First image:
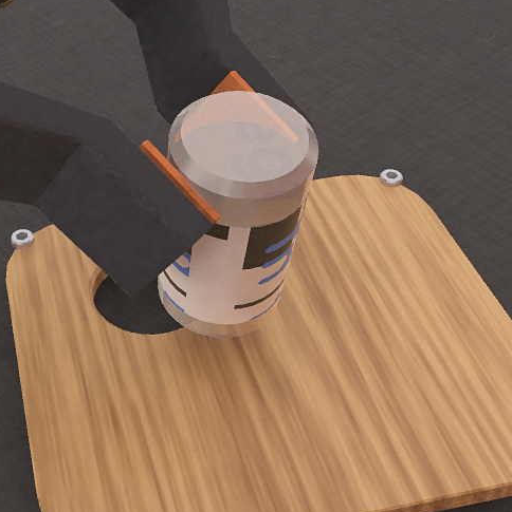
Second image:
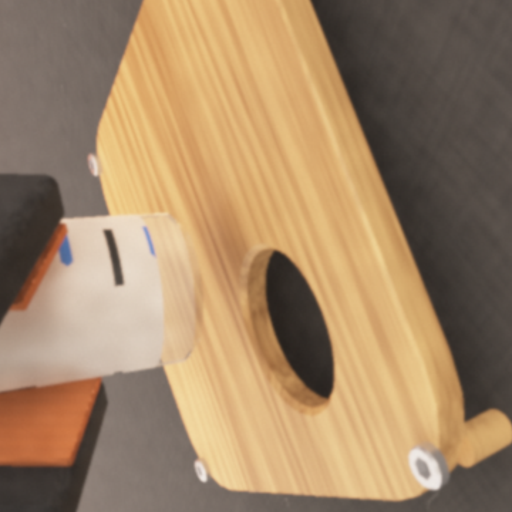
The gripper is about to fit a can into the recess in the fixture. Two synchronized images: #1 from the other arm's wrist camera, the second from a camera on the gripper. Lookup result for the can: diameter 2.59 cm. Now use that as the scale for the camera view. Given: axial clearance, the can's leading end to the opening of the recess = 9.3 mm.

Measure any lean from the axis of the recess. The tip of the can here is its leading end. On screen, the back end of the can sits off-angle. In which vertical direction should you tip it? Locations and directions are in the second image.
Down
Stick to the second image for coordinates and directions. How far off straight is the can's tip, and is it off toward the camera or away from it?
2°, toward the camera
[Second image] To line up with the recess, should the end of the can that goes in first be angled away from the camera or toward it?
away
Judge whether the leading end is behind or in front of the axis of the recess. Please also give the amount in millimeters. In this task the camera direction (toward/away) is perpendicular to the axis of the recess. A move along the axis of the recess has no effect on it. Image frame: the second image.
13.2 mm behind
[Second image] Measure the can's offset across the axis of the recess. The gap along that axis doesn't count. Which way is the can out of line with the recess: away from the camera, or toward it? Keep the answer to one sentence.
It is out of line away from the camera.
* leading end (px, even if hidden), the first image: (217, 291)
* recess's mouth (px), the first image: (150, 287)
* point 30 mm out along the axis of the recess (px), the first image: (147, 186)
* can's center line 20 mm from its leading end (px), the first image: (227, 233)
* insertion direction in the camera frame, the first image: [0.04, 0.72, 0.69]
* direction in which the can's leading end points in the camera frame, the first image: [-0.01, 0.60, 0.80]
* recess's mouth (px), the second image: (282, 330)
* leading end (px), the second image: (183, 286)
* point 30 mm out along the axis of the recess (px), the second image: (102, 395)
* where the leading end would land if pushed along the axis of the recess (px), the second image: (230, 272)
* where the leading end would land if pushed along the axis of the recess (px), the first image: (216, 320)
